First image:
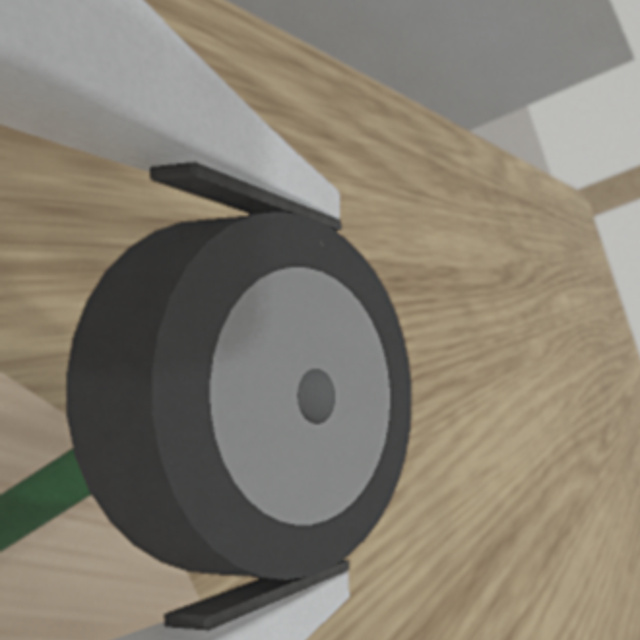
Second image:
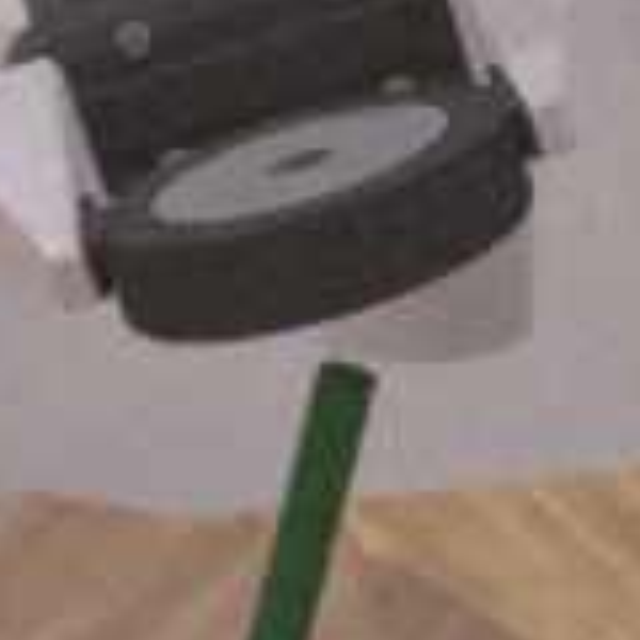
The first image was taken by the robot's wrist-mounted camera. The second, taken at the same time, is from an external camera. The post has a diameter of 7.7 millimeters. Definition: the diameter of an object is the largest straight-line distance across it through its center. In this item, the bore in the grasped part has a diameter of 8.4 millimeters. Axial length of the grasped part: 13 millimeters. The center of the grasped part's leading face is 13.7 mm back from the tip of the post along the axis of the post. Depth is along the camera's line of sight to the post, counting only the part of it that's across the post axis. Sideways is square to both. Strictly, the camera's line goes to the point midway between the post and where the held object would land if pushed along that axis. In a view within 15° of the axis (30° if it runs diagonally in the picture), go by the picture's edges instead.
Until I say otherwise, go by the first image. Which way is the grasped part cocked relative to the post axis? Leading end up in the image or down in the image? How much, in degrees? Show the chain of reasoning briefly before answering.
Leading end at [244, 397]
10 mm back along its center line: [300, 396]
If it were straight, that would be at [297, 364]
The difference has a component of 28.8 px down in the image
At about 6.97 px/mm, that's 28.8 / 6.97 = 4.1 mm
Its rear end leans asin(4.1 / 10) = 24° that way, so its leading end points up in the image
Answer: 24° up
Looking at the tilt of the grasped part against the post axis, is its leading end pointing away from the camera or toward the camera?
away
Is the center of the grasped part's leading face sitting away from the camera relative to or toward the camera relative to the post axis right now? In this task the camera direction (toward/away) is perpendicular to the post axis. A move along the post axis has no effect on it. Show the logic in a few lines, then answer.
The first image: leading end at [244, 397], post at [172, 414]
The second image: leading end at [331, 258], post at [347, 373]
Let g be the gap along the axis, d the offset away from the first image's camera, and s the offset downward in the first image
s ≈ 3.6 mm
In the first image it looks 8.7 mm out along the axis: 0.82 g + 0.57 d - 0.01 s = 8.7
In the second image it looks 13.3 mm out along the axis: 0.93 g - 0.31 d - 0.21 s = 13.3
Solving: g = 13.7 mm, d = -4.3 mm
Answer: toward
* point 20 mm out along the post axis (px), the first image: [273, 349]
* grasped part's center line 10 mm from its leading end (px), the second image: [307, 183]
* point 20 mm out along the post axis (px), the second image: [385, 226]
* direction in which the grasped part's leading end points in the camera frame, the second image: [0.28, 0.91, 0.31]
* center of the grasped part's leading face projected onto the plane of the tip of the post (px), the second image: [306, 357]
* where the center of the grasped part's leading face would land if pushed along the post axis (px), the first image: [173, 442]
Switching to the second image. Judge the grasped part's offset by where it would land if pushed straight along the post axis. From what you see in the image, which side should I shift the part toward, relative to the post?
The right
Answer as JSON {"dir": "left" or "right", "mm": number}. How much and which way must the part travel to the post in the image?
{"dir": "right", "mm": 5.5}
